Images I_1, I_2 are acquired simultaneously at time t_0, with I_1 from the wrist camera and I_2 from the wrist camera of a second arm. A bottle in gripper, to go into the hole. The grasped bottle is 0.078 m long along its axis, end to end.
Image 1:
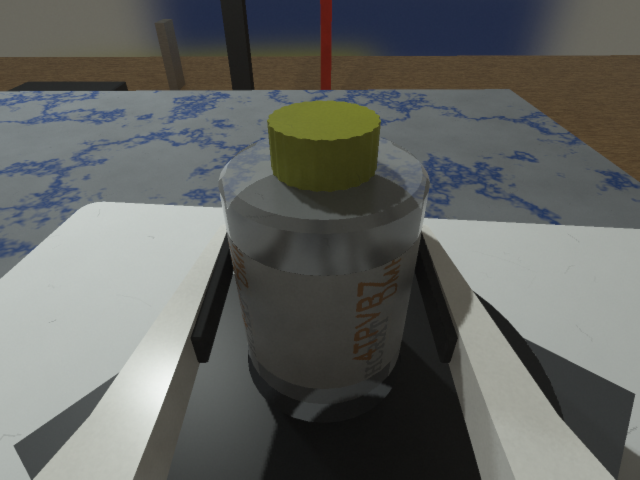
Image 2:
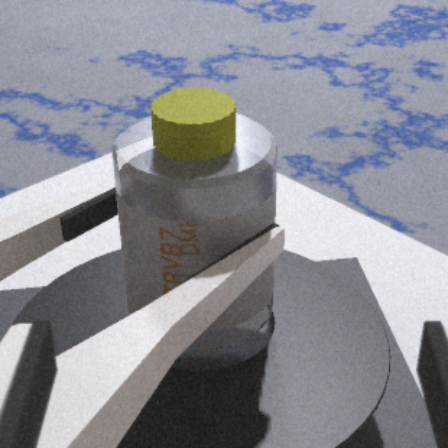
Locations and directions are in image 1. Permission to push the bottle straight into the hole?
Yes. It's lined up and straight, so guide it straight in.
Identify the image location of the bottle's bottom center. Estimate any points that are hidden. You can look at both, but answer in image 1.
(324, 336)
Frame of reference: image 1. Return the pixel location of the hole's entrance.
(324, 348)
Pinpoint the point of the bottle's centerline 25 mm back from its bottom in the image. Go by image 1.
(324, 284)
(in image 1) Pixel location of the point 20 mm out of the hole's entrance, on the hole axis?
(324, 310)
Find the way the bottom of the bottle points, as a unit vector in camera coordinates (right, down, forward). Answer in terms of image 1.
[0.00, 0.81, 0.59]
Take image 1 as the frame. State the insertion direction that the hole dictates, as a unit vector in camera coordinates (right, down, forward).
[0.00, 0.81, 0.59]
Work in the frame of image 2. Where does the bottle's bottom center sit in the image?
(200, 307)
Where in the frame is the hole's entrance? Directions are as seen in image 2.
(201, 321)
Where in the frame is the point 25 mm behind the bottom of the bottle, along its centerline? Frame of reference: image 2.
(198, 249)
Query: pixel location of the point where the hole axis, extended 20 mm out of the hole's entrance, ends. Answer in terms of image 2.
(199, 277)
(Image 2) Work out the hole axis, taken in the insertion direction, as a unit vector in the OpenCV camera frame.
[0.00, 0.77, 0.64]
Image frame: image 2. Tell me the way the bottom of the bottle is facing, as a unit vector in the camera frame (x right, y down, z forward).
[0.00, 0.77, 0.64]
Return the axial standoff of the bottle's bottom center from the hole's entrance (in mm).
6
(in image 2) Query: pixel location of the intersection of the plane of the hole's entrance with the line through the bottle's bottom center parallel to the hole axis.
(201, 321)
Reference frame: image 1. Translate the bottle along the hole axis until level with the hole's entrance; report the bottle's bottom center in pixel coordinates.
(324, 348)
